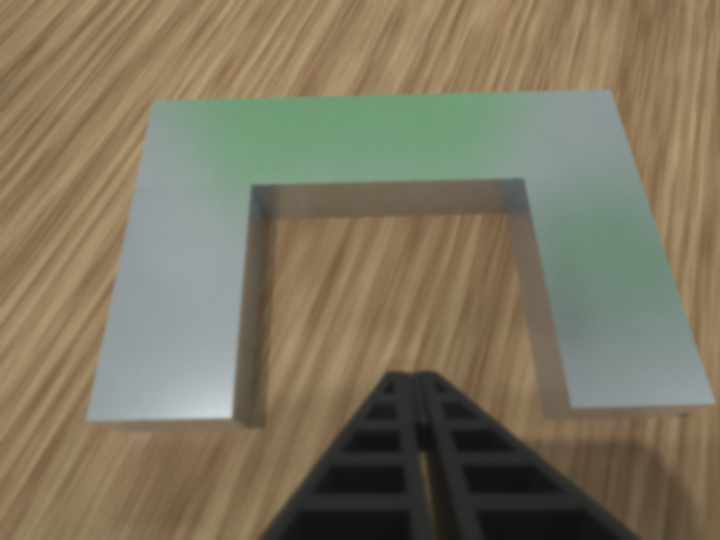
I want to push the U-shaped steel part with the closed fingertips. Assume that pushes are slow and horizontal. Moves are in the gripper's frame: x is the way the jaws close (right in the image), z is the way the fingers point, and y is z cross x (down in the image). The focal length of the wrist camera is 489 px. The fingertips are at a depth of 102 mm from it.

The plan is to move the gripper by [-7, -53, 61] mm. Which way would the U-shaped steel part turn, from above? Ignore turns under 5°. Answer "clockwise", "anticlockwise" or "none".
none
